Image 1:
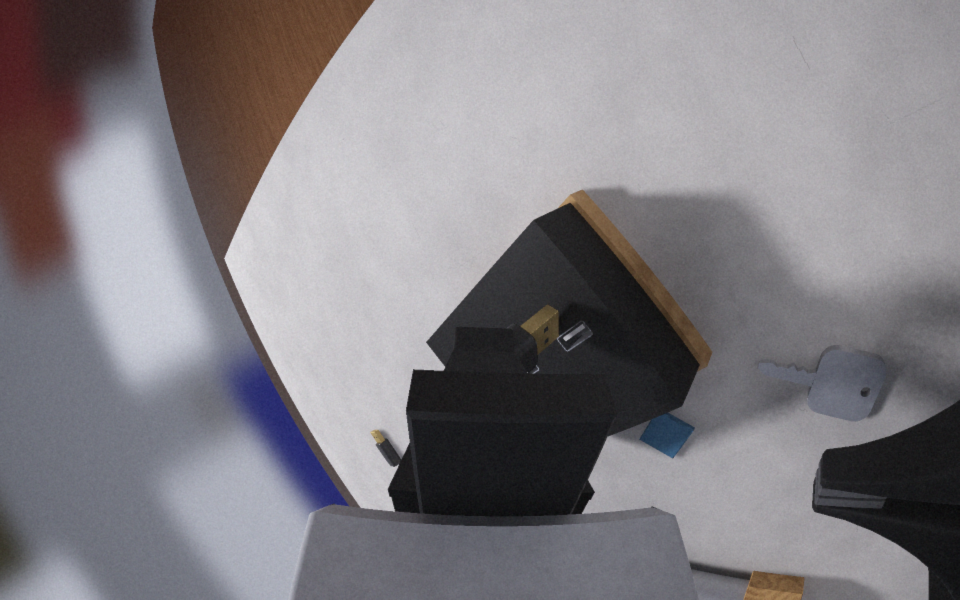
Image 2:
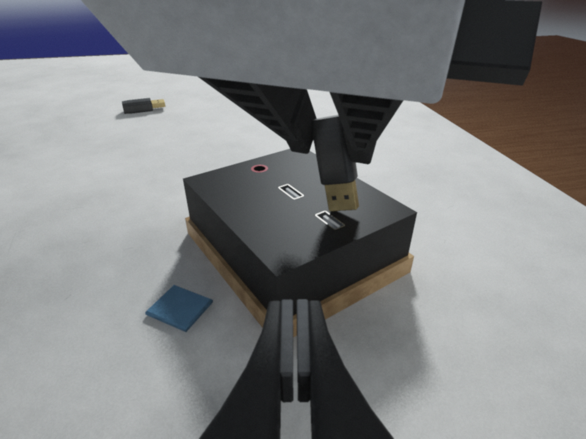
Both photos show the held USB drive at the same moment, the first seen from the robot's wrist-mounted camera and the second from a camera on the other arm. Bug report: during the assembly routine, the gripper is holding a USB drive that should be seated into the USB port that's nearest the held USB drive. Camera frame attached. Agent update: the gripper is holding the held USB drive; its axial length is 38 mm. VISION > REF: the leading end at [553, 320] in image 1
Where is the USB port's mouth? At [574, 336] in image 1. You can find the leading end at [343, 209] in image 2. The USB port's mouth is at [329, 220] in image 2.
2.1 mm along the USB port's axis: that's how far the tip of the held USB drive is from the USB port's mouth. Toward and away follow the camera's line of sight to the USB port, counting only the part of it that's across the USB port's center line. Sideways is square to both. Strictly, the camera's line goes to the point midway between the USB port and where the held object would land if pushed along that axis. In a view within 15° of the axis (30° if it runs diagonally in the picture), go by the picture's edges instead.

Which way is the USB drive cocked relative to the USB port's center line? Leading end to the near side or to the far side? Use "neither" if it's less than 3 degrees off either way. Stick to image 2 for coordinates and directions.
near side

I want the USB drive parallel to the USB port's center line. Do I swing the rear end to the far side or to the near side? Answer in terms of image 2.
near side

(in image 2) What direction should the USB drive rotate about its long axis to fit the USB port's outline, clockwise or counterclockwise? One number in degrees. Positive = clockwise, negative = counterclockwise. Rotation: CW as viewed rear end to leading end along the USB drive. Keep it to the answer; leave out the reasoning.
33

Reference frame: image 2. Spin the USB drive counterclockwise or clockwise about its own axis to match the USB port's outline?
clockwise

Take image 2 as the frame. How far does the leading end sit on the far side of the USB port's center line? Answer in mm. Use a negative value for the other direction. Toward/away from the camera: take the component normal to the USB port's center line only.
5.8

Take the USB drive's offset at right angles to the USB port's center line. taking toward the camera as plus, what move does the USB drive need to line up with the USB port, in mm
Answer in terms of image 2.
+5.8 mm

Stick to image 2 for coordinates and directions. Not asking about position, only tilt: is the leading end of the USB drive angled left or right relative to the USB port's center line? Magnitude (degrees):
13 degrees right

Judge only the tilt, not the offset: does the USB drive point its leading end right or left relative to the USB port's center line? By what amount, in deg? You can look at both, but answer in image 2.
13 degrees right

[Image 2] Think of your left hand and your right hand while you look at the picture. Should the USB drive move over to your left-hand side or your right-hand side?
It should move over to the left-hand side.

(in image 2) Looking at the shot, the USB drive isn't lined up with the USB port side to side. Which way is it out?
Right
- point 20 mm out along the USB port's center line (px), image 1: [540, 370]
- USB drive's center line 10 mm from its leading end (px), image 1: [530, 339]
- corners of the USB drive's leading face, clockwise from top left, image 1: [547, 303], [559, 310], [559, 336], [548, 329]
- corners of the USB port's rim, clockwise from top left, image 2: [315, 215], [325, 211], [344, 225], [334, 229]
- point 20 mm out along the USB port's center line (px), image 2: [332, 176]
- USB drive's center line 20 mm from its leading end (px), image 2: [336, 161]
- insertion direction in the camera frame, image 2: [0.00, 0.83, 0.56]
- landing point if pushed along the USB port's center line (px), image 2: [343, 213]
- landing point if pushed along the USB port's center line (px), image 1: [557, 317]
